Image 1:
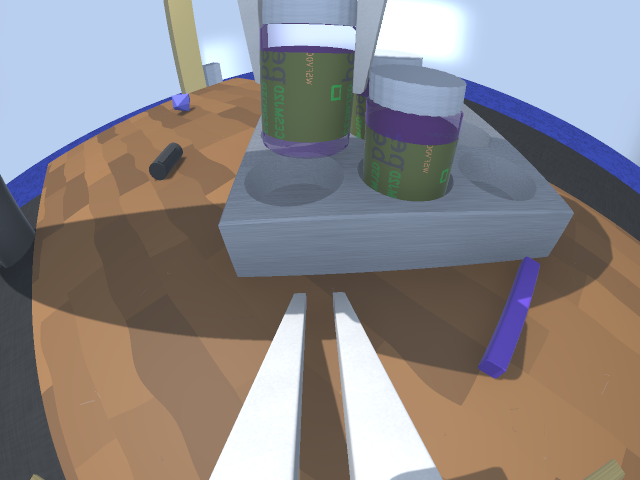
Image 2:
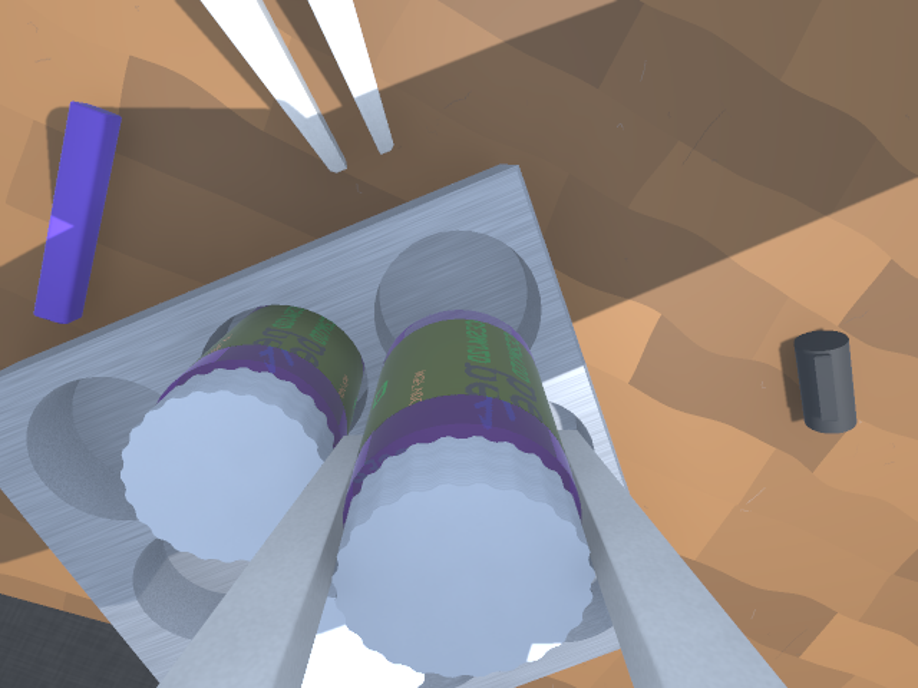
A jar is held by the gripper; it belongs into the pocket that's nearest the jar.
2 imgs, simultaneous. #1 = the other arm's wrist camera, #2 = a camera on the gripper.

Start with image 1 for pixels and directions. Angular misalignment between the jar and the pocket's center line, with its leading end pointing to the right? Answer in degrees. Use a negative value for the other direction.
-5
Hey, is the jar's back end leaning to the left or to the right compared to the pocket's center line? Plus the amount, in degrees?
right, 5°
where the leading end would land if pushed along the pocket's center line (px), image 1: [307, 159]
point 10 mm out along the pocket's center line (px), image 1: [291, 157]
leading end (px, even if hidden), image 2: [459, 379]
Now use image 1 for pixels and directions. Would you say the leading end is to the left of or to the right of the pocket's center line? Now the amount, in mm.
right, 7.5 mm
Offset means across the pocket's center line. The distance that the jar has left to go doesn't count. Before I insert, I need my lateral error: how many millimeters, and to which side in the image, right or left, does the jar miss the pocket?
7.5 mm, right
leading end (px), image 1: [305, 142]
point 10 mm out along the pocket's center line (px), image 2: [461, 325]
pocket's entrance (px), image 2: [458, 314]
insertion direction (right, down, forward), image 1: [0.04, 0.71, 0.70]
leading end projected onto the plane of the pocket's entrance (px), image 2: [456, 365]
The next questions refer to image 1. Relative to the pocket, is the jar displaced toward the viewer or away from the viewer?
Away from the viewer
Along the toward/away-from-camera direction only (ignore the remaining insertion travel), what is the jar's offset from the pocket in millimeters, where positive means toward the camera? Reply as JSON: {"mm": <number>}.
{"mm": -14.0}
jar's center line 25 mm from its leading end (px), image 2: [460, 427]
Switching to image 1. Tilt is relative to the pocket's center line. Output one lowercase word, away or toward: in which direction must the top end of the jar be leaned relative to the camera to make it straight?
toward
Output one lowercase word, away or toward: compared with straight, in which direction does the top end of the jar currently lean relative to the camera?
away
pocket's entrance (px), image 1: [293, 175]
